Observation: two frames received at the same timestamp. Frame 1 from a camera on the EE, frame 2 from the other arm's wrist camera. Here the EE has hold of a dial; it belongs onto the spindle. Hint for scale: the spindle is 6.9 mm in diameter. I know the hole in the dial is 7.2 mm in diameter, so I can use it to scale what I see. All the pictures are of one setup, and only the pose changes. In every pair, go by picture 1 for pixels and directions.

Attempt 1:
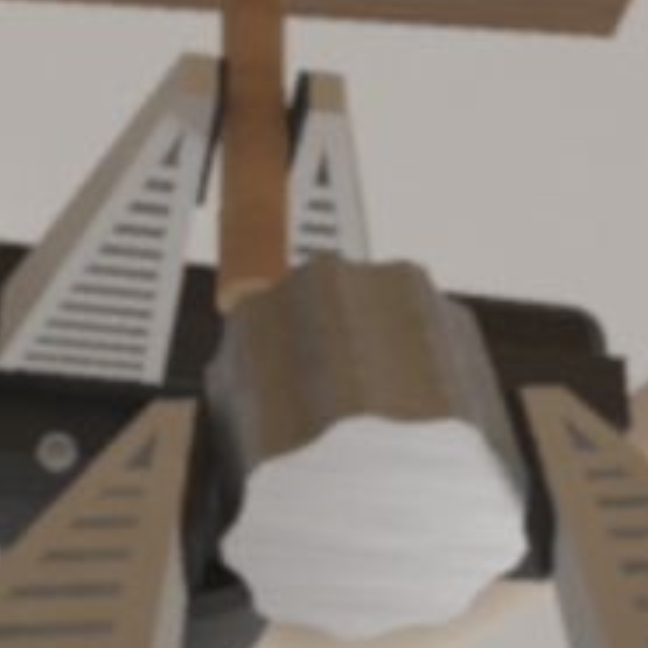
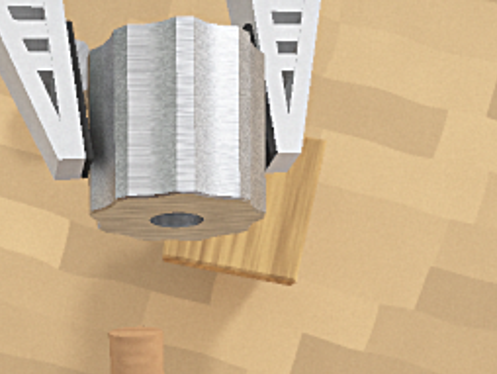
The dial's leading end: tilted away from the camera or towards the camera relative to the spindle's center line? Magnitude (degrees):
away, 18°
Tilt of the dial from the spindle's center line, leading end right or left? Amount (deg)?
left, 5°
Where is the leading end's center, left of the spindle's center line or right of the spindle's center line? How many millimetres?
right, 7.9 mm
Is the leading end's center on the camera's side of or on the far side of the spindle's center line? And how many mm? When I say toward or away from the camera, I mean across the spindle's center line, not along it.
camera's side, 7.9 mm
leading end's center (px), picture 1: (344, 365)

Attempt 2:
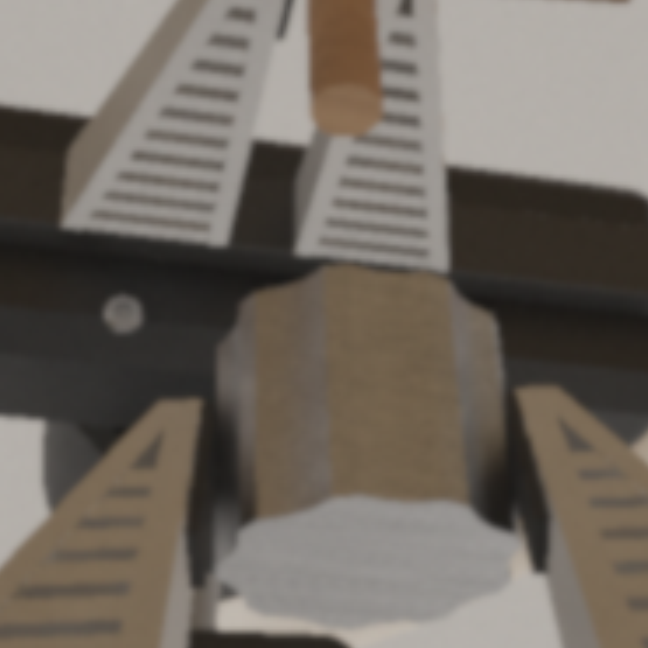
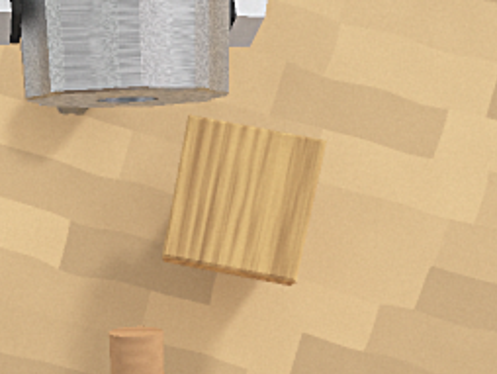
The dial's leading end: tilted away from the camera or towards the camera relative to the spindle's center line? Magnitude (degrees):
0°
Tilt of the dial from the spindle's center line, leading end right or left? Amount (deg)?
0°
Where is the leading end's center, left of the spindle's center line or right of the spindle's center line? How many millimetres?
0.0 mm
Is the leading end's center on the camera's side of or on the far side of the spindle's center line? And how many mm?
0.0 mm
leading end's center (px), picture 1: (358, 348)
